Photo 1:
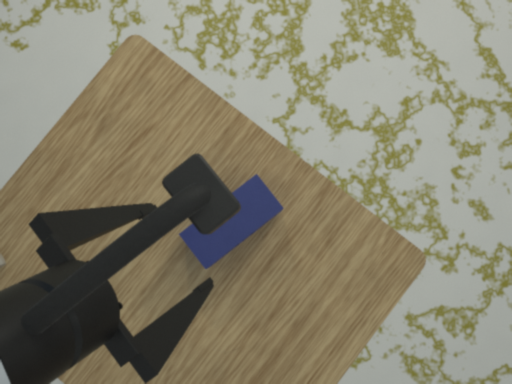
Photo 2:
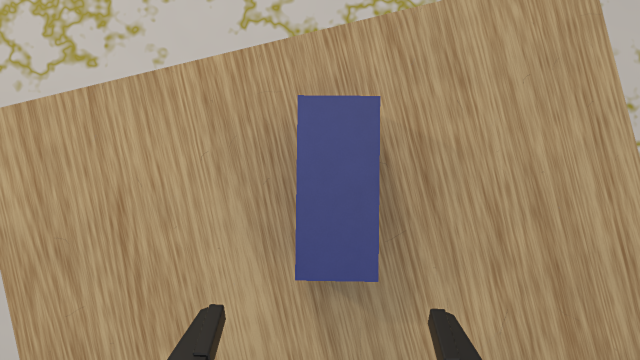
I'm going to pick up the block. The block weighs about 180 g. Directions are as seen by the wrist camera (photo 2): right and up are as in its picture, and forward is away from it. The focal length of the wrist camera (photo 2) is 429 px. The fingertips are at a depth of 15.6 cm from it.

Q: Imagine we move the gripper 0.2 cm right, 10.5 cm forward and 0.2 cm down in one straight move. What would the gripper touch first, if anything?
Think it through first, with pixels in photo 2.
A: Path of the gripper's tip: (326, 313) to (327, 263)
Height above the table: 11.9 cm to 1.3 cm
Nothing is in the way.
Answer: Nothing

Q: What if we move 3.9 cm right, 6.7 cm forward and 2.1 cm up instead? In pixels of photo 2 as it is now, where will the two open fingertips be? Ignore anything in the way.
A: (328, 232) and (471, 234)

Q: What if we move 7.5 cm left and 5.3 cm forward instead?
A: (96, 278) and (247, 281)

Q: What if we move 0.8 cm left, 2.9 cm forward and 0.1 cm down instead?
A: (221, 293) and (392, 296)

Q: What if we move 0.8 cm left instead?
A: (204, 311) and (407, 315)

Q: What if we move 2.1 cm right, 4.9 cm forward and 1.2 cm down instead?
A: (290, 305) and (445, 308)

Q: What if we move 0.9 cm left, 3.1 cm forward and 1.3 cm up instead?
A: (220, 259) and (390, 262)
